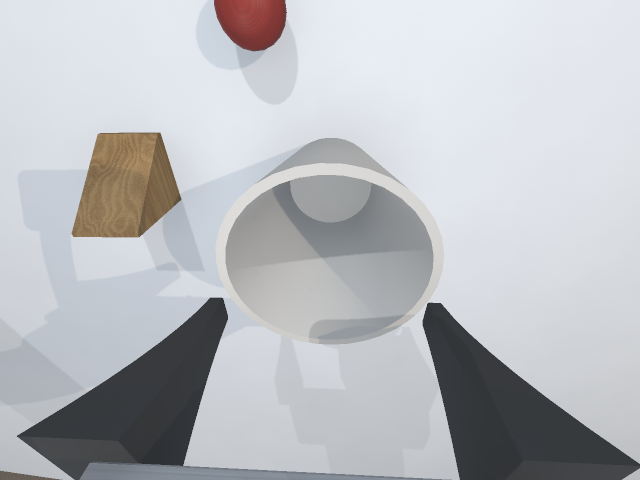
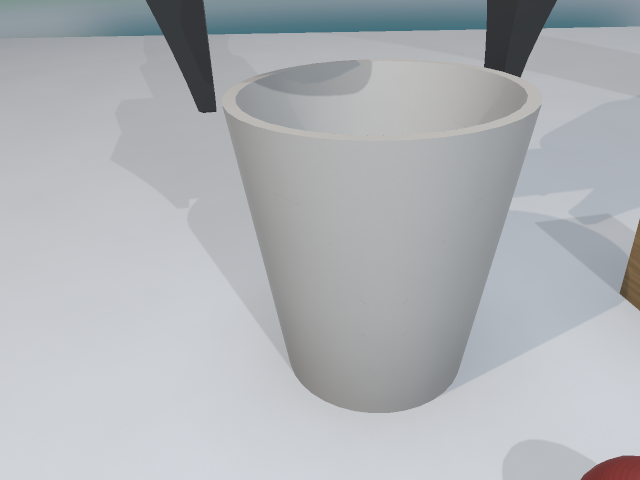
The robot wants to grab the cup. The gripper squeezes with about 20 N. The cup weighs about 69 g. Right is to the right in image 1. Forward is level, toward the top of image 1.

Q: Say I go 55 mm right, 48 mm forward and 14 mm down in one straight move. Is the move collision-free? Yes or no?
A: No
